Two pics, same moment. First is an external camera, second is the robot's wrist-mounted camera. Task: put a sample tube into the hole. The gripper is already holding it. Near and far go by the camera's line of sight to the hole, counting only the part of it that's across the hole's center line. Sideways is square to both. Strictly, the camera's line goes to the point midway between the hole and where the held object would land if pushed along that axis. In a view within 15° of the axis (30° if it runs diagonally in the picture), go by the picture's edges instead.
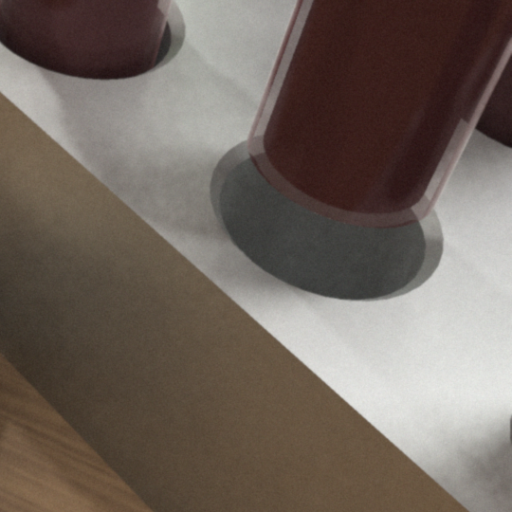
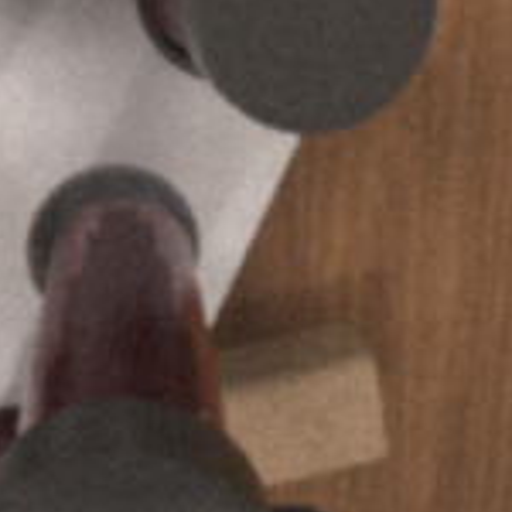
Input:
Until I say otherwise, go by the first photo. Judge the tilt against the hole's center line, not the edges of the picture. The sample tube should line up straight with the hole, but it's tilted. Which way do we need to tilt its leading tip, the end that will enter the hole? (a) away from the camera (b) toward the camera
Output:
a
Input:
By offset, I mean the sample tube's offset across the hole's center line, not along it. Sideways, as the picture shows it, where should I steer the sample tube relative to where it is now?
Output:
Further right
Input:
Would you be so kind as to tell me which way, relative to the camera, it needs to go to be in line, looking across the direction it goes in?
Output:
Away from the camera
